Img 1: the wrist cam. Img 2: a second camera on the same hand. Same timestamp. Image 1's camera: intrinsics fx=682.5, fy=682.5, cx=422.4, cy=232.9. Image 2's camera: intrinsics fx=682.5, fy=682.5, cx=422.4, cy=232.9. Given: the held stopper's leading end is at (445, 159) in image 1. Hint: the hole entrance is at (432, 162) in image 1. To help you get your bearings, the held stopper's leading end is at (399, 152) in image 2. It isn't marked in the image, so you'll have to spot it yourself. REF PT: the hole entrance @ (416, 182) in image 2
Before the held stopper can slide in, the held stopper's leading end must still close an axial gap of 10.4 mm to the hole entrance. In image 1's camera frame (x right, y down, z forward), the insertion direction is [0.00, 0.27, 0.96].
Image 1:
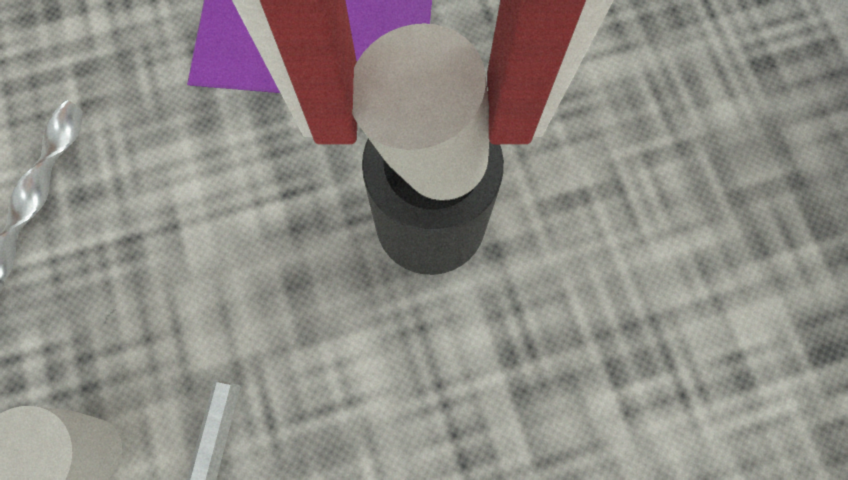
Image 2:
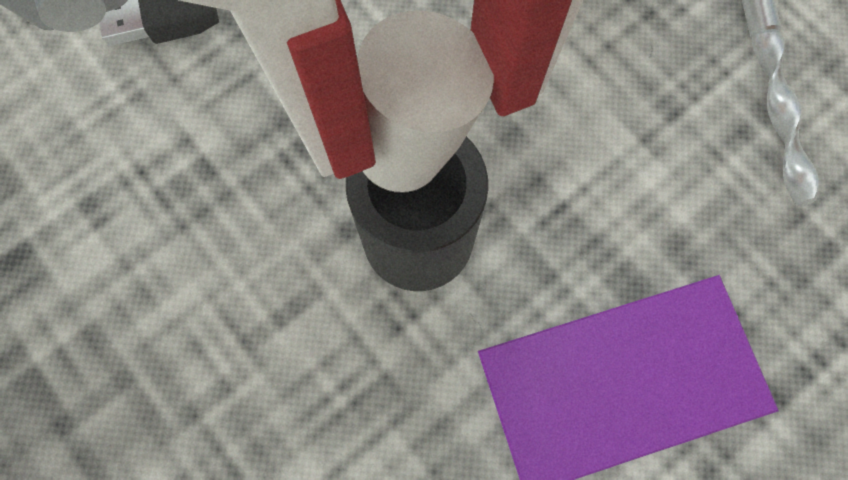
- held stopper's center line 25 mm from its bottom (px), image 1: (420, 97)
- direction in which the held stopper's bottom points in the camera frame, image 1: [0.18, 0.28, 0.94]
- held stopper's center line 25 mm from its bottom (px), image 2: (421, 82)
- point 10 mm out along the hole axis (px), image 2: (416, 164)
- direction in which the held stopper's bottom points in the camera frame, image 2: [-0.17, 0.31, 0.93]
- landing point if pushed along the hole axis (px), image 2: (400, 171)
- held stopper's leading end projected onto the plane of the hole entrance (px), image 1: (443, 178)
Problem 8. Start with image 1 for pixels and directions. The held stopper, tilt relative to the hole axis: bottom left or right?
right
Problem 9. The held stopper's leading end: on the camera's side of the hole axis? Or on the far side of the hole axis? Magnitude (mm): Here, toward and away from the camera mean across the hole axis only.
camera's side, 3.3 mm
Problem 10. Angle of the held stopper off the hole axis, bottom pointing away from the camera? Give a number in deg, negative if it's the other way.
0
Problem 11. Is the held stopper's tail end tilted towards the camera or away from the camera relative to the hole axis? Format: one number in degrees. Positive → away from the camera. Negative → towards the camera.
0
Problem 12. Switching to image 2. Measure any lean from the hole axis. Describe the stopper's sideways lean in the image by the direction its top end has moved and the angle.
Right, 10°
